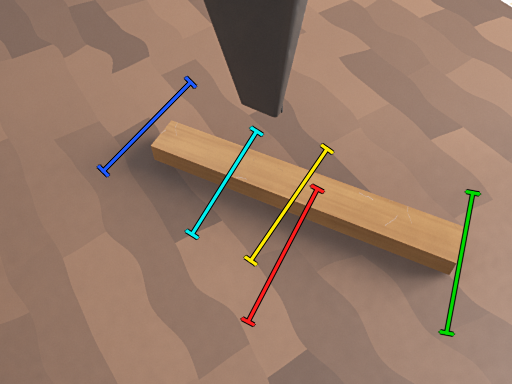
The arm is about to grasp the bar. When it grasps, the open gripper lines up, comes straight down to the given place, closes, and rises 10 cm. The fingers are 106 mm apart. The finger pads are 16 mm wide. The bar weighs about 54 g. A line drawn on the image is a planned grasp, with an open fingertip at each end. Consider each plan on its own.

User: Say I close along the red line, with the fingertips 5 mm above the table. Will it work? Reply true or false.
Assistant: false

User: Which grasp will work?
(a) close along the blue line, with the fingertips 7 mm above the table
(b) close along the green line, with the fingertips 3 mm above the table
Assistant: (b)

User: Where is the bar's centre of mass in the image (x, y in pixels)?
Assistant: (298, 190)
